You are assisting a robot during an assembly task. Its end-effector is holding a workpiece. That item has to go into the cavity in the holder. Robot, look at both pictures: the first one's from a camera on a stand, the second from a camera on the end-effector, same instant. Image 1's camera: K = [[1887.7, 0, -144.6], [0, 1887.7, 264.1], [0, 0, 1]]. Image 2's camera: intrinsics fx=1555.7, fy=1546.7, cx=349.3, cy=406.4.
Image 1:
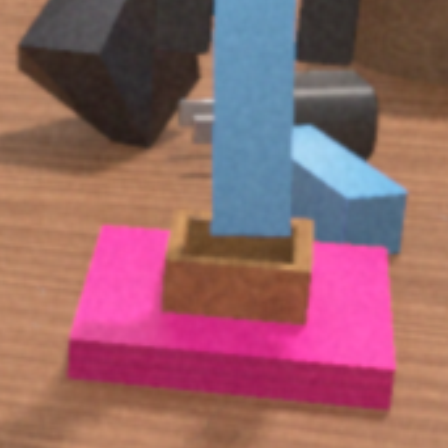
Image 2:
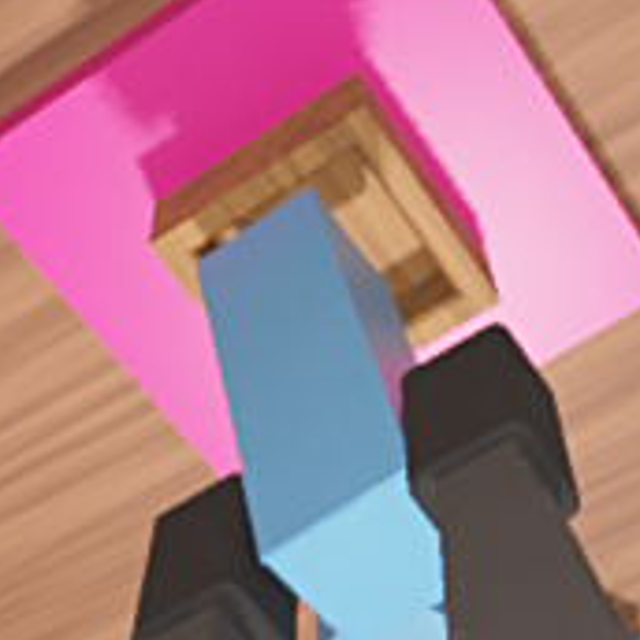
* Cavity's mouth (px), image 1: (240, 239)
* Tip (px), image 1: (251, 229)
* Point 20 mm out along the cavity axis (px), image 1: (249, 140)
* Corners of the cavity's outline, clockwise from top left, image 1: (190, 216), (295, 224), (293, 263), (183, 254)
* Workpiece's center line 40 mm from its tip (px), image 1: (255, 15)
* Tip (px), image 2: (290, 270)
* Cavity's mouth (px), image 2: (327, 274)
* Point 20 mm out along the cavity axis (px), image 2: (335, 367)
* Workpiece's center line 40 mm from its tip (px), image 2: (370, 521)
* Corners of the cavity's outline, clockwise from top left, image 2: (193, 253), (354, 150), (458, 295), (303, 388)
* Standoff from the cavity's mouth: 3.8 mm
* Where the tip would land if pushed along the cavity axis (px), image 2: (290, 254)
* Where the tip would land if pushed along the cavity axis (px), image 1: (249, 248)
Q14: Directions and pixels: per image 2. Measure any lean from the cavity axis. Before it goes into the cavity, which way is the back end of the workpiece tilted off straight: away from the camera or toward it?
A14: The back end is tilted 6° away from the camera.
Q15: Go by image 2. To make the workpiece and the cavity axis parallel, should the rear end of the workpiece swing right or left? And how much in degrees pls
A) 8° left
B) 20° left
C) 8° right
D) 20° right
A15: A
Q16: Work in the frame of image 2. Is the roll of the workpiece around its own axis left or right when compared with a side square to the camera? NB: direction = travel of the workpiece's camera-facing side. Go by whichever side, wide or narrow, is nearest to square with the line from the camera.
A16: Left
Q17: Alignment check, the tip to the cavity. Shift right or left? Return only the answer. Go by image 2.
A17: Right
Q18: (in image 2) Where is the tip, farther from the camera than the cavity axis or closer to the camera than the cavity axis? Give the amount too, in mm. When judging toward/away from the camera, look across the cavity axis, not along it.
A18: Closer, 2.6 mm
